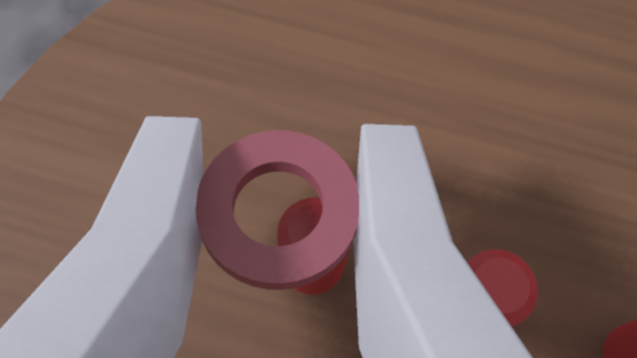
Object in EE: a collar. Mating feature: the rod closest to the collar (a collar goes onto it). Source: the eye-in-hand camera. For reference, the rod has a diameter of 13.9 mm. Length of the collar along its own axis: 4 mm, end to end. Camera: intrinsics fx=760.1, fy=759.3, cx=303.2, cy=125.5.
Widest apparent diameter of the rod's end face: 54 px
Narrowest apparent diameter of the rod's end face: 53 px
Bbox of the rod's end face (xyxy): [288, 204, 342, 257]
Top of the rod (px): [315, 230]
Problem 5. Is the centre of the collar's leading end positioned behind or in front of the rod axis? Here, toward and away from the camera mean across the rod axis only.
Behind
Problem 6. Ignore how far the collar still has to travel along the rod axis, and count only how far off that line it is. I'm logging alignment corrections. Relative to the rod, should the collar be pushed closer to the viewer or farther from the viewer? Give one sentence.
It should be pushed closer to the viewer.
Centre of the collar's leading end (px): [278, 211]
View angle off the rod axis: 15.1°
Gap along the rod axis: 8.6 mm
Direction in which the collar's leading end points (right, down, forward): [-0.01, 0.47, 0.88]
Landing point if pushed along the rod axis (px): [279, 225]
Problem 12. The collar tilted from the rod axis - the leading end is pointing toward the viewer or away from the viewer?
Toward
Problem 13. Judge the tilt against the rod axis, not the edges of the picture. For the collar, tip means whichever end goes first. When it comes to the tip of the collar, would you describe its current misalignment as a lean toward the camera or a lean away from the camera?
Toward
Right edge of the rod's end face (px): [342, 231]
